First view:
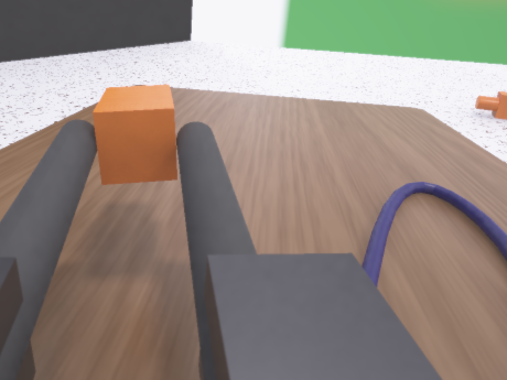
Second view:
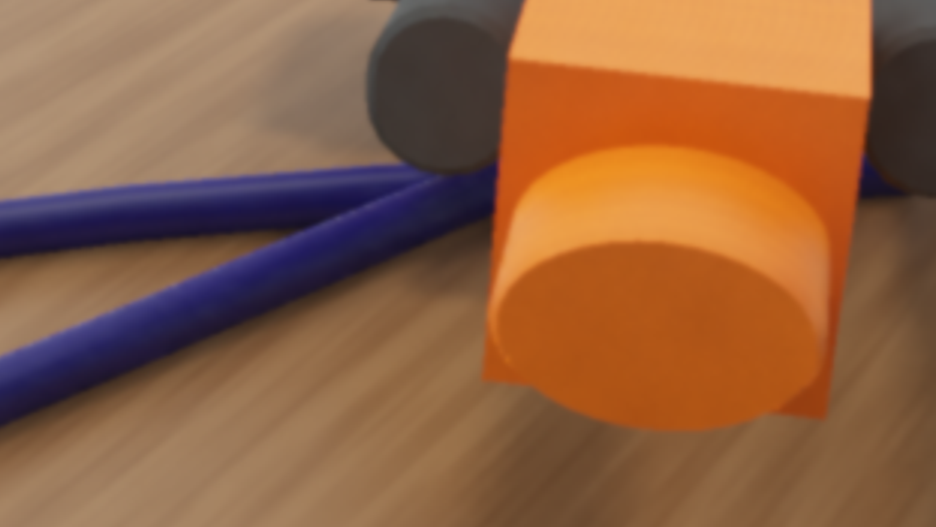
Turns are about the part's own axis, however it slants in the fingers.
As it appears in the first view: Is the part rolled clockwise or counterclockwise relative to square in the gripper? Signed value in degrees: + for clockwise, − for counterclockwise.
-4.2

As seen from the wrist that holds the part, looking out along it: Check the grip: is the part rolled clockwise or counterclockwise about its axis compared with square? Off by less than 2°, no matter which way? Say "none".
Counterclockwise

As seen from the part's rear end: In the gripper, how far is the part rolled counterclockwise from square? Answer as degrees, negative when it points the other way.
+4.2
